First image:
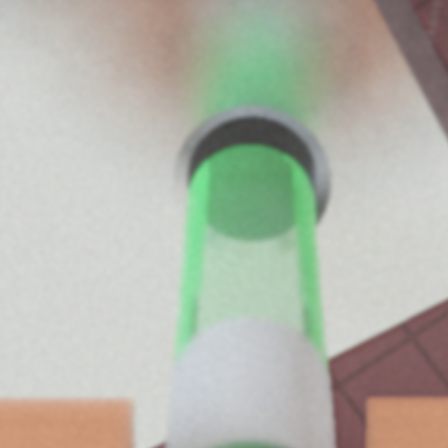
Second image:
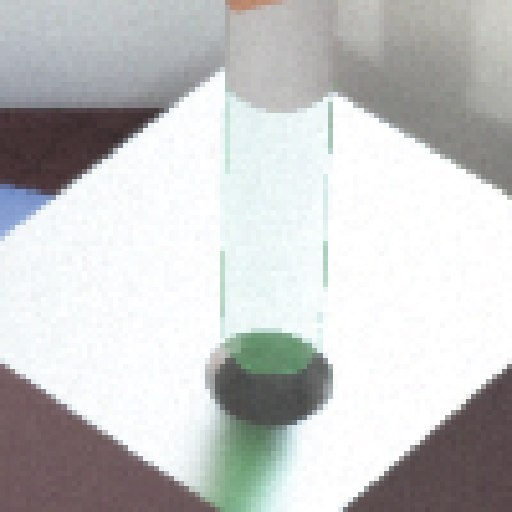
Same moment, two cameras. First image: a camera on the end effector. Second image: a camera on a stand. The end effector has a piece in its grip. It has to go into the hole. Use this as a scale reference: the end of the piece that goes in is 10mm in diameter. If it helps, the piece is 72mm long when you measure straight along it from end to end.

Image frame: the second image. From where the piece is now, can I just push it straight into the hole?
Yes. It's lined up and straight, so push it straight in.
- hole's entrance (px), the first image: [251, 183]
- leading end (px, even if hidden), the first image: [250, 202]
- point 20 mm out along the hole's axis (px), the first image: [248, 265]
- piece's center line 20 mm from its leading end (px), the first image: [250, 299]
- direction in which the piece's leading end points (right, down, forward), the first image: [0.00, -0.44, 0.90]
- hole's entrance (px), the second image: [269, 377]
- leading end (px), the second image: [272, 340]
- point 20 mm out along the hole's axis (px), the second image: [279, 229]
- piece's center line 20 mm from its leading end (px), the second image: [276, 192]
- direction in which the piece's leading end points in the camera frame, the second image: [0.06, 0.79, 0.61]
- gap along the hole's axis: 5 mm
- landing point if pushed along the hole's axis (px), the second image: [269, 377]
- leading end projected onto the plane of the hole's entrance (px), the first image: [251, 183]
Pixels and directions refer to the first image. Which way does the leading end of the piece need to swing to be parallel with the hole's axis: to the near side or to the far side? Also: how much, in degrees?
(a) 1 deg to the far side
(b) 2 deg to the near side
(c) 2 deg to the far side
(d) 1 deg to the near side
c
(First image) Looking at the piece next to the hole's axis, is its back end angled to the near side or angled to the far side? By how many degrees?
far side, 2 deg
